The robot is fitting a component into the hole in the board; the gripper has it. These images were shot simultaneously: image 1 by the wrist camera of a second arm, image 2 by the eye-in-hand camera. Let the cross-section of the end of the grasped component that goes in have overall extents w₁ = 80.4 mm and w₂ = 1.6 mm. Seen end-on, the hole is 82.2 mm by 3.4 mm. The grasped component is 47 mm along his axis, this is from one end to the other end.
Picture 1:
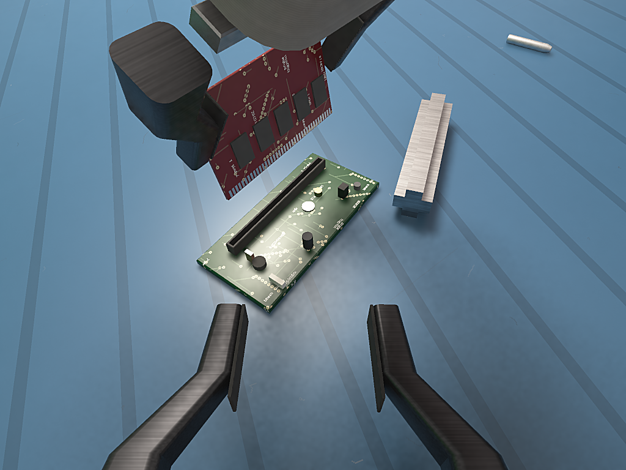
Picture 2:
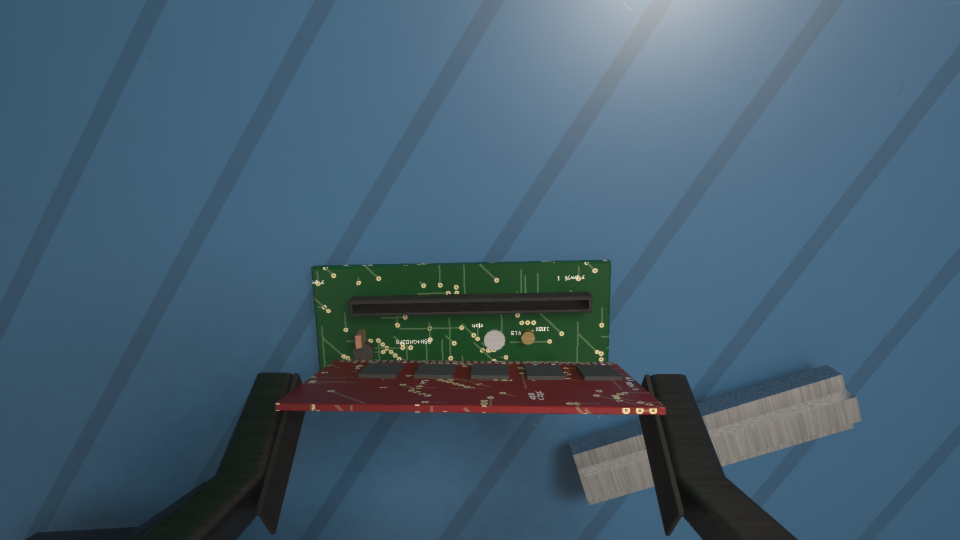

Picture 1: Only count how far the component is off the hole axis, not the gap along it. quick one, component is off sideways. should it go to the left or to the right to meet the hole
to the left
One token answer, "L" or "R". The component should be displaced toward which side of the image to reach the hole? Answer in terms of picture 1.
L
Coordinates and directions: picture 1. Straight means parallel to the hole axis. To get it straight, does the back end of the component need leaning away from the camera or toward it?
Toward the camera
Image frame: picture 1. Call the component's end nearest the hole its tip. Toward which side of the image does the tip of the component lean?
Right
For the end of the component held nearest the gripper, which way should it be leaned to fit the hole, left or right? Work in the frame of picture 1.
right
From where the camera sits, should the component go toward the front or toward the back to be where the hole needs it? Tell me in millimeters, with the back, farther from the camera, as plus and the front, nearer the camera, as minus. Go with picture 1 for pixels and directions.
+3.6 mm
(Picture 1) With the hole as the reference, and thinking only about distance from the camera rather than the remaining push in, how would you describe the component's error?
Closer to the camera than the target
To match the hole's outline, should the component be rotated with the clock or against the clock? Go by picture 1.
against
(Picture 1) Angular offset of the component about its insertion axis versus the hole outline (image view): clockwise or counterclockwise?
clockwise
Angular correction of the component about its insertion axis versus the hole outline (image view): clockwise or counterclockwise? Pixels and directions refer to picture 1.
counterclockwise
